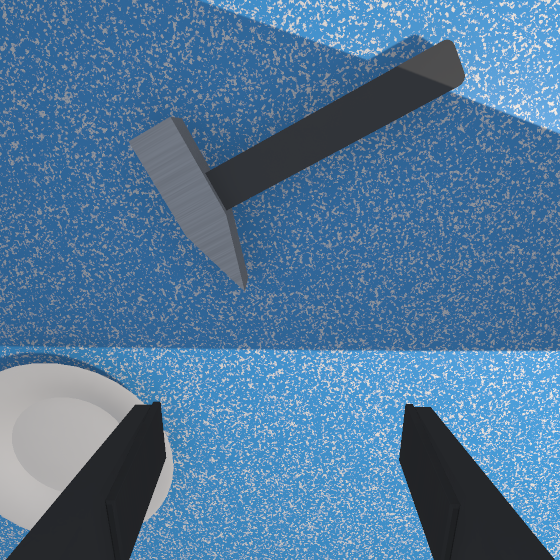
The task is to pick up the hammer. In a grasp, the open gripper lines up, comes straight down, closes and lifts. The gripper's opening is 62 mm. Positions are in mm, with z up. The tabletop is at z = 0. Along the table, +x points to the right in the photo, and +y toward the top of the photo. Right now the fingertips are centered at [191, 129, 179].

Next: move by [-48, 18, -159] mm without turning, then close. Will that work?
Yes
